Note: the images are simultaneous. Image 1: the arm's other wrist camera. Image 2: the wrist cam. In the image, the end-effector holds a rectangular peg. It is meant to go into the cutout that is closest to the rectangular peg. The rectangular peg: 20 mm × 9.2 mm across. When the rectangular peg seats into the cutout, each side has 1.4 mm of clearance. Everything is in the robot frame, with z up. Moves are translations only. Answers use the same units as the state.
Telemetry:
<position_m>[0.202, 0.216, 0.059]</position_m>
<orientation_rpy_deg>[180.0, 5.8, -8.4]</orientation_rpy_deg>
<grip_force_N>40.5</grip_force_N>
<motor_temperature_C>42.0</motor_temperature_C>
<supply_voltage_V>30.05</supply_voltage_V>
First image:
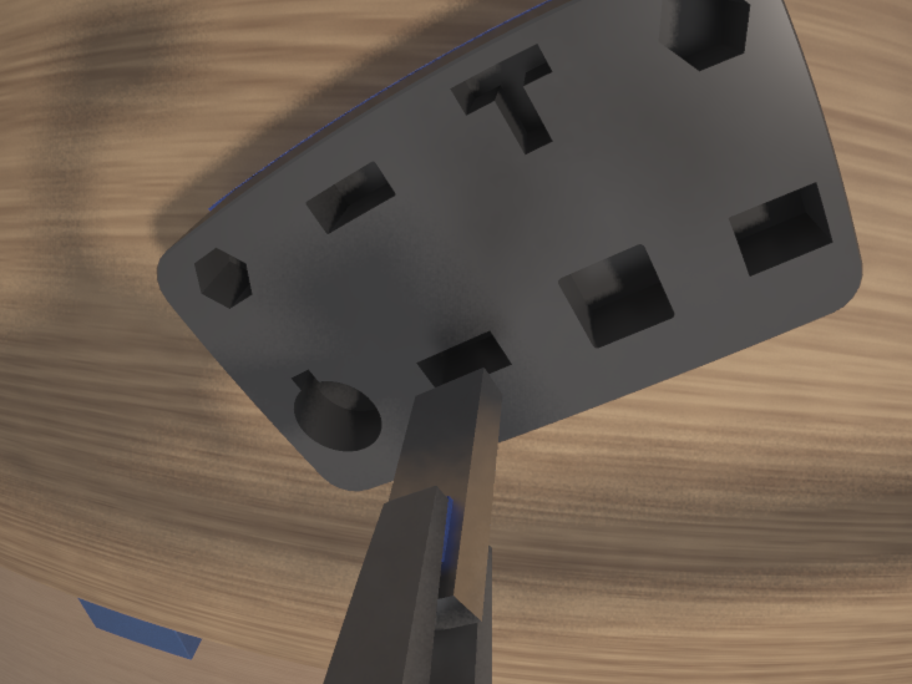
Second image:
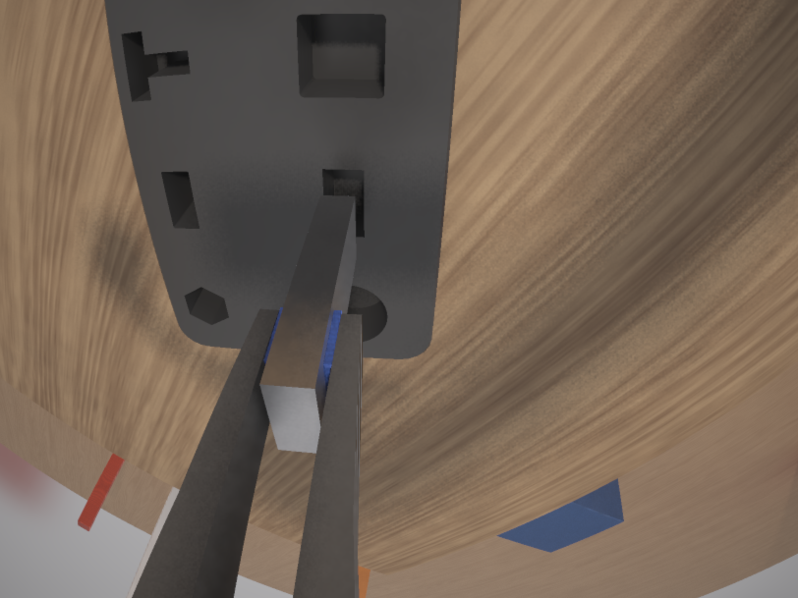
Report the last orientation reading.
[180.0, 5.8, -8.4]
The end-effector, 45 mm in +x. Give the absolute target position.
[0.247, 0.216, 0.059]
